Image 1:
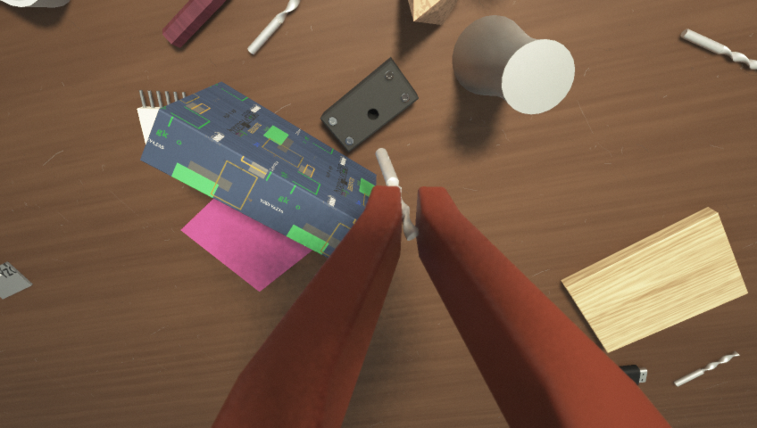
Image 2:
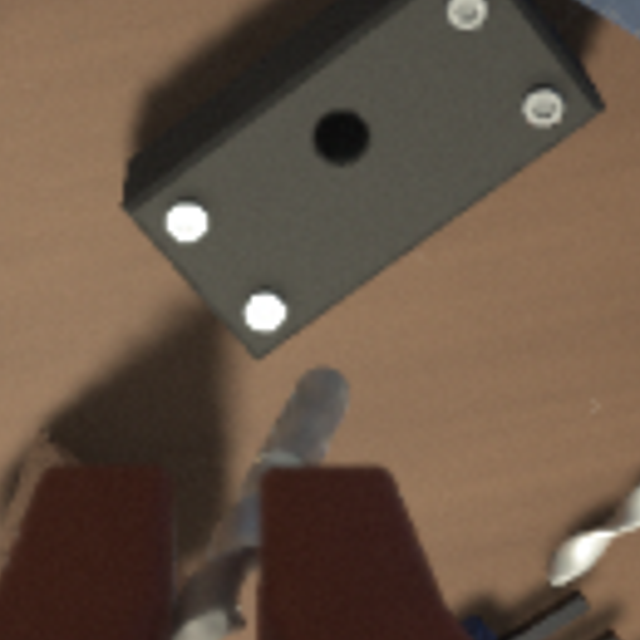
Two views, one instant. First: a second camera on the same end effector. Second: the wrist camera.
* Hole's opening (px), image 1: (372, 114)
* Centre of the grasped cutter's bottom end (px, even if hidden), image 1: (380, 152)
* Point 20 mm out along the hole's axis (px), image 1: (371, 123)
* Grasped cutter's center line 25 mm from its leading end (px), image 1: (393, 184)
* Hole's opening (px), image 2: (341, 137)
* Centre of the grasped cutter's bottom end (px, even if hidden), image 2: (324, 391)
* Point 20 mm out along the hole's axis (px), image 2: (351, 198)
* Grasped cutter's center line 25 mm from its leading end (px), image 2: (276, 485)
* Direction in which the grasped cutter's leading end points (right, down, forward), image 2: [0.19, -0.24, 0.95]
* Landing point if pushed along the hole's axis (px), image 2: (297, 137)
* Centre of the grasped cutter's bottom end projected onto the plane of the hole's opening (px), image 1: (381, 114)
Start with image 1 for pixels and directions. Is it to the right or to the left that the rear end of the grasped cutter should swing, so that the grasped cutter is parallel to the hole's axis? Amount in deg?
11° left
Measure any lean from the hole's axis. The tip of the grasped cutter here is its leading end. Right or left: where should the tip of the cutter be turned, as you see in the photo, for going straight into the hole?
right
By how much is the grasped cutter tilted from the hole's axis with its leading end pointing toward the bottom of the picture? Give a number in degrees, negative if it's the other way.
-9
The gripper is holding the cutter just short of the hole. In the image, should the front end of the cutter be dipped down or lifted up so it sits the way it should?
down
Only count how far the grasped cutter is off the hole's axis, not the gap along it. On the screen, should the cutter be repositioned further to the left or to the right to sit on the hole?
It should be repositioned further to the left.
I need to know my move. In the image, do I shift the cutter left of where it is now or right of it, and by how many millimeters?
Left of it, 5.1 mm
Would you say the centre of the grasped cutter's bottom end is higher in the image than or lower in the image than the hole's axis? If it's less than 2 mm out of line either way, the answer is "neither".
neither
